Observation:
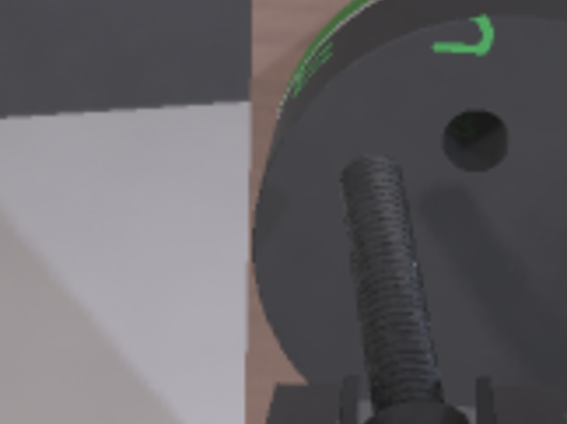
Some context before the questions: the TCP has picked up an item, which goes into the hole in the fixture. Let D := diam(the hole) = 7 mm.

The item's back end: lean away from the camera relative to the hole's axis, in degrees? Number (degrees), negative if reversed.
19
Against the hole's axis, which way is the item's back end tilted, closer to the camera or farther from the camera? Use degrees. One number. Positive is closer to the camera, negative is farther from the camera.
-19
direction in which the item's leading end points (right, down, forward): [-0.13, -0.72, 0.69]
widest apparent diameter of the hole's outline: 67 px
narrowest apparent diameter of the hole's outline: 62 px
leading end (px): (370, 176)
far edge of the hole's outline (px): (475, 172)
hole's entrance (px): (476, 141)
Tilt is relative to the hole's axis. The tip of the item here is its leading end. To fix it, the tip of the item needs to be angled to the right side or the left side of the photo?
It needs to be angled to the right side.
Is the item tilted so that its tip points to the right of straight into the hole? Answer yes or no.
no
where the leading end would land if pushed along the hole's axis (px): (375, 112)
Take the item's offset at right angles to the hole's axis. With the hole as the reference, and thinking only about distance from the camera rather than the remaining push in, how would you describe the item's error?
Closer to the camera than the target
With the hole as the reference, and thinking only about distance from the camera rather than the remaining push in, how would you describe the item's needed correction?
Further from the camera
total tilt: 21 degrees
